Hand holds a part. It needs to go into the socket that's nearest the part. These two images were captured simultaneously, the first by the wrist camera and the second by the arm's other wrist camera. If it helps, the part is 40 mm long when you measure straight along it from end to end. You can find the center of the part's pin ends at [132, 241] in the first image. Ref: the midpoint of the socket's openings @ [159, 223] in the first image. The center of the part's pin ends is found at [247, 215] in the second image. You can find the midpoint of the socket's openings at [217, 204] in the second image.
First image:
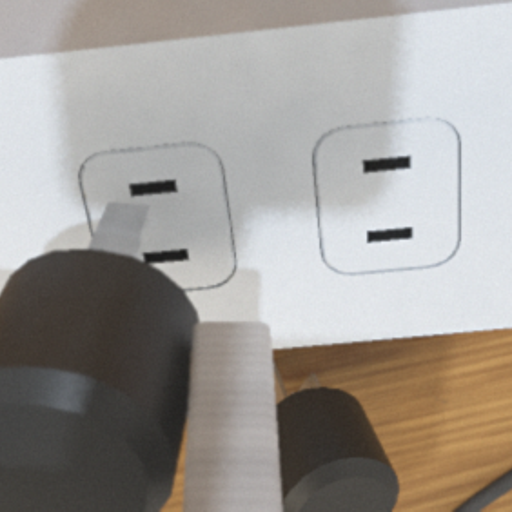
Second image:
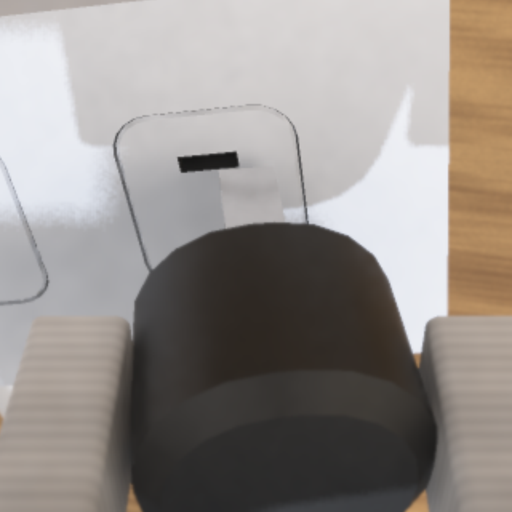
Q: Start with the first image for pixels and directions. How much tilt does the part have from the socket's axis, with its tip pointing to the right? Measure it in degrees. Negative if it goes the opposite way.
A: 6.6

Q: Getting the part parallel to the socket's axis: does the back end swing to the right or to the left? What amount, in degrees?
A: Right, 6.6 degrees

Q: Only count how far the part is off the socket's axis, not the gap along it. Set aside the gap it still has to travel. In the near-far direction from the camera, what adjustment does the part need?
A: Move it nearer the camera.

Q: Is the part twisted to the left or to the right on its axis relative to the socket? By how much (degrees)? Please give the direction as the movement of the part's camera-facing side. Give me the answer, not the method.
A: Right, 6.8 degrees

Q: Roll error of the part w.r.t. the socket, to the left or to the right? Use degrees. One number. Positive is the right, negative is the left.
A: 6.8

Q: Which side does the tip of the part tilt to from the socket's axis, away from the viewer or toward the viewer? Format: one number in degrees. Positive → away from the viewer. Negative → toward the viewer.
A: -2.3
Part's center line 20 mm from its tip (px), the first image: [96, 338]
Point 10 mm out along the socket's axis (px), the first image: [154, 264]
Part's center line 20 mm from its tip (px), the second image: [265, 333]
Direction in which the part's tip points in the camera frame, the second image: [-0.12, -0.63, 0.77]
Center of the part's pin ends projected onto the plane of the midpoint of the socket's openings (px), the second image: [248, 198]
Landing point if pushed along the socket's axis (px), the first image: [135, 227]

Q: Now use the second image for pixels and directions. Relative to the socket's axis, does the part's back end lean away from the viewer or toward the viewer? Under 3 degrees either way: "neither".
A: neither

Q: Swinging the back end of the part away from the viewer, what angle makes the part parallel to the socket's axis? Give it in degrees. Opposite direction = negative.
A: 1.7
